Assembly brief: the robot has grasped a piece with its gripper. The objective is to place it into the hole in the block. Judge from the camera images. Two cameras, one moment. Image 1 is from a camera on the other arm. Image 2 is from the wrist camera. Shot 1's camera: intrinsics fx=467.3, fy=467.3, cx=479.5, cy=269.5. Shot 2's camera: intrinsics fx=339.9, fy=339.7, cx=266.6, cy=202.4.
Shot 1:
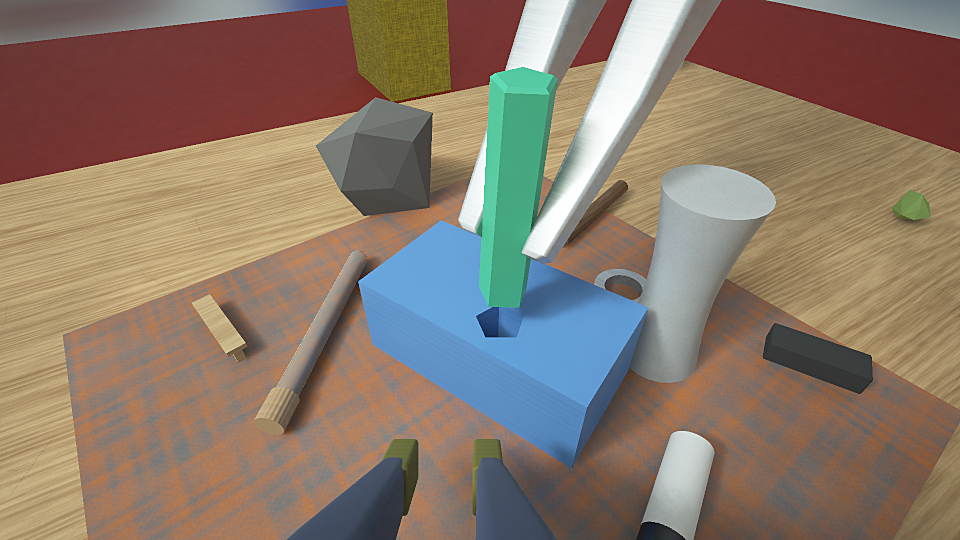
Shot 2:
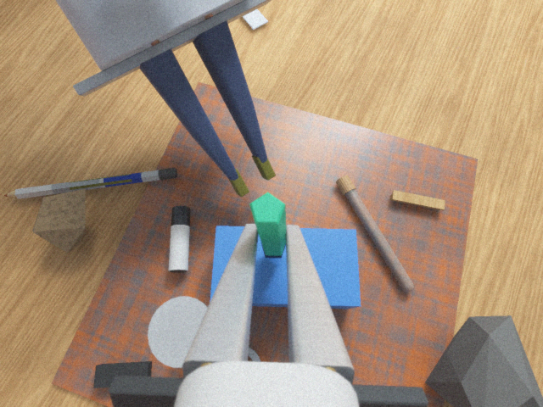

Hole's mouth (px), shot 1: [500, 321]
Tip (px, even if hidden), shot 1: [502, 294]
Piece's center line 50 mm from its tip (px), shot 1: [516, 161]
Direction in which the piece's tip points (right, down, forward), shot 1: [-0.04, 0.74, 0.67]
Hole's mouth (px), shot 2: [273, 247]
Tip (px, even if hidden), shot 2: [273, 245]
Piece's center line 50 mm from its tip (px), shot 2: [269, 222]
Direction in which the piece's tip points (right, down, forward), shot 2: [0.06, 0.34, 0.94]
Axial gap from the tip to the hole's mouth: 12 mm
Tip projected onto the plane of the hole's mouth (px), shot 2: [273, 249]
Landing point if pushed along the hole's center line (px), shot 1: [501, 319]

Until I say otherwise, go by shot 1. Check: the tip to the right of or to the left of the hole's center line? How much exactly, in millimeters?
Right, 1 mm

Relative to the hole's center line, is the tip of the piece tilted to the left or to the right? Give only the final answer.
Left

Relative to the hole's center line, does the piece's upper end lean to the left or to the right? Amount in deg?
Right, 3°

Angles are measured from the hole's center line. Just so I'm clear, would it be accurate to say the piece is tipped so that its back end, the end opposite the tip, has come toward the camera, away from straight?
Yes

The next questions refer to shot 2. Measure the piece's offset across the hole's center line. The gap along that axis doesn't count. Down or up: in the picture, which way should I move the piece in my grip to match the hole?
up

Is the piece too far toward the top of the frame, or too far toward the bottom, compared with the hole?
Too far toward the bottom
